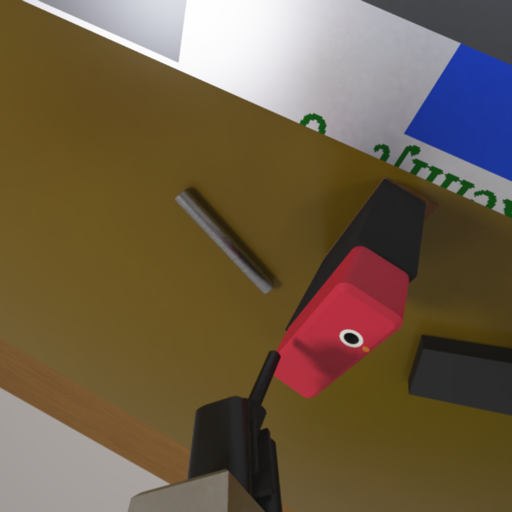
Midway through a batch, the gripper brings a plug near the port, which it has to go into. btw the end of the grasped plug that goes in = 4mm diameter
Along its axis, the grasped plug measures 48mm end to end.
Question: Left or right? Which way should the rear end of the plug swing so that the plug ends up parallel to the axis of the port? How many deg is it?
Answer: Left, 4 degrees
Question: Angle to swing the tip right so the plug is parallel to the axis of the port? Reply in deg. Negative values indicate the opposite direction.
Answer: 4
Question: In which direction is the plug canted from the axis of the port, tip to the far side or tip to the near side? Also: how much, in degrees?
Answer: Near side, 6 degrees
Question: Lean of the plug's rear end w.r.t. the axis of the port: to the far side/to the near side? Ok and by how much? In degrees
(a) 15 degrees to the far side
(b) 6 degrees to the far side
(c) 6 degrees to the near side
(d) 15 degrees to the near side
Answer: b
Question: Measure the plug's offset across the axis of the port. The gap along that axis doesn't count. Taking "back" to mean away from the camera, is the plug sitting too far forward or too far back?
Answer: too far back
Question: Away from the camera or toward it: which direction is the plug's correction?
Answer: Toward the camera.
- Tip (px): (275,353)
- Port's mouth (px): (351,338)
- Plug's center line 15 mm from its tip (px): (256,397)
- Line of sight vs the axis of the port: 46 degrees
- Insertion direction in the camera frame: [0.44, -0.50, 0.75]
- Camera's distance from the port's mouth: 10.2 cm
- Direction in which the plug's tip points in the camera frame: [0.39, -0.61, 0.69]
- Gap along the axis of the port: 7.9 mm
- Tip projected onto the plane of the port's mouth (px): (284,335)
